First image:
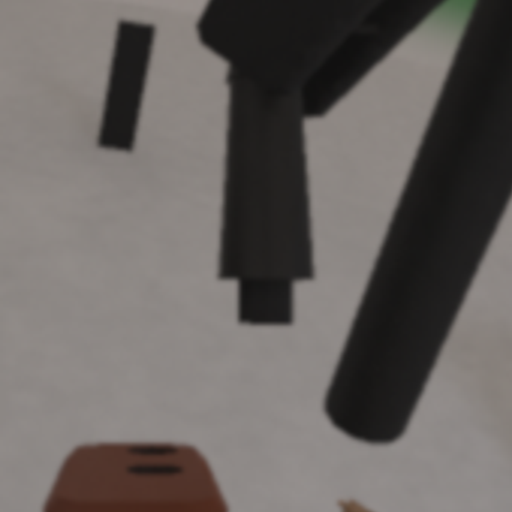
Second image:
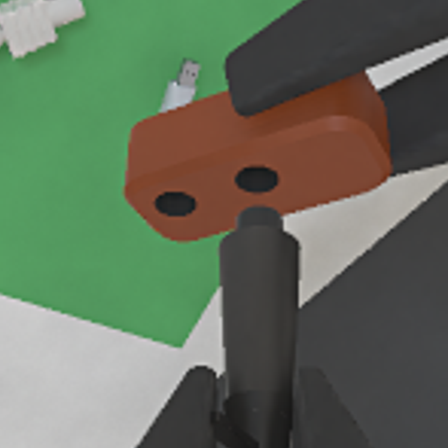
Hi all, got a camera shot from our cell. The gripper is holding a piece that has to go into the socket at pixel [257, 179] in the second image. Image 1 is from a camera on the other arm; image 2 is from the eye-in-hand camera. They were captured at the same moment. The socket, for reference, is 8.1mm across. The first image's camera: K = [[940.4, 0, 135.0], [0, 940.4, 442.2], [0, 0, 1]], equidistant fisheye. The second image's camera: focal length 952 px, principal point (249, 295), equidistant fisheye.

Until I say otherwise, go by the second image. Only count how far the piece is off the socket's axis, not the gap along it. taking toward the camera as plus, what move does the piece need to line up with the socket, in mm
-15.9 mm
